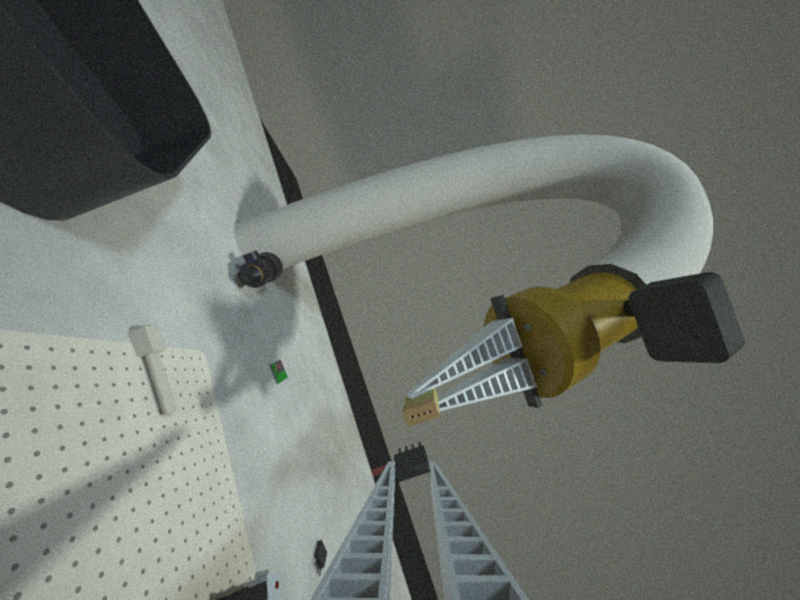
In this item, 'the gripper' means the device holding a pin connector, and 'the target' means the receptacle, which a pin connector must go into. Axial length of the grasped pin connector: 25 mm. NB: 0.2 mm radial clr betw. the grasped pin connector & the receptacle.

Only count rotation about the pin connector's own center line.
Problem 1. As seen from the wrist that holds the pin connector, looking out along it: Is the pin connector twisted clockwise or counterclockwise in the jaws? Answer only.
Counterclockwise
